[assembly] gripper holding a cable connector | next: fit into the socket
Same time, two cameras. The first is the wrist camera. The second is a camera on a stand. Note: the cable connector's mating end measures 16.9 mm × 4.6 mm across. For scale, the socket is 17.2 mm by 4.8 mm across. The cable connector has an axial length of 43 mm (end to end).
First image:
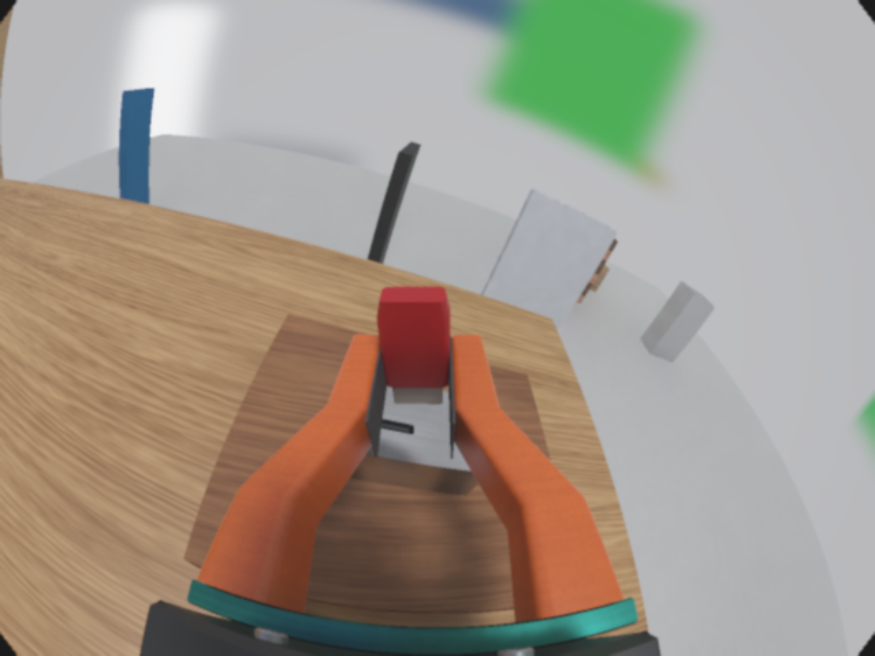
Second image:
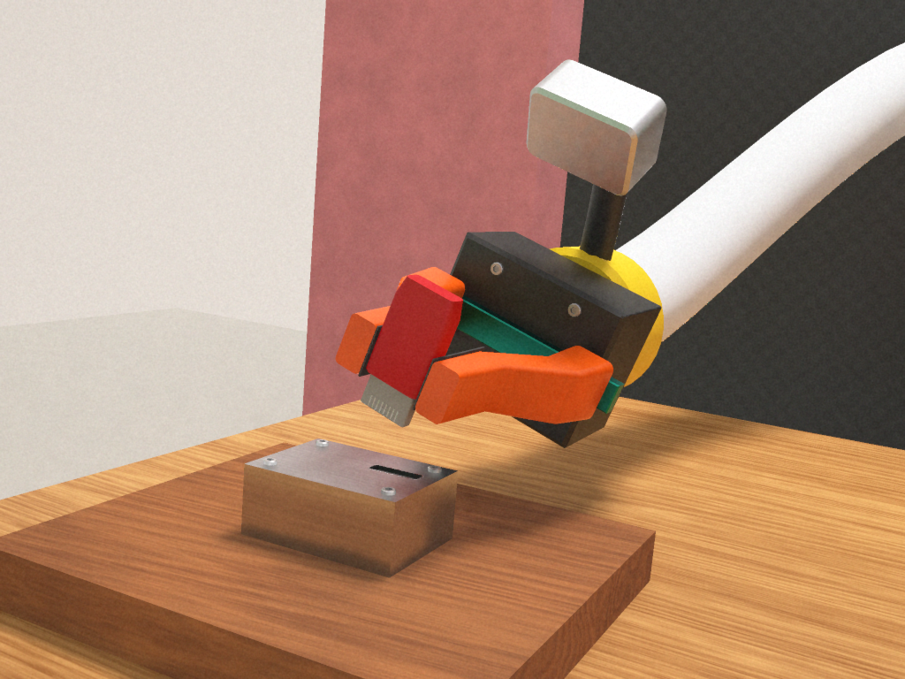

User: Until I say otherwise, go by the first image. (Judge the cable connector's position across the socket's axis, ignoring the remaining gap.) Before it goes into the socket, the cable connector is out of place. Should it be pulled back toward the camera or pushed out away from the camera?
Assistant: Pulled back

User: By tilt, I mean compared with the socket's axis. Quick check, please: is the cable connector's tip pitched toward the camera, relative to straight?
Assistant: No

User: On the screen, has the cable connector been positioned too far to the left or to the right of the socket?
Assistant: It has been positioned too far to the right.

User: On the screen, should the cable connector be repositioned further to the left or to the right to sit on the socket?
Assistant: It should be repositioned further to the left.

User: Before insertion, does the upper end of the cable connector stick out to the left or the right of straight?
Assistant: left

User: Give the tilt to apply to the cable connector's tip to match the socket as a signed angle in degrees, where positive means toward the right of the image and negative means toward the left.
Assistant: -18°
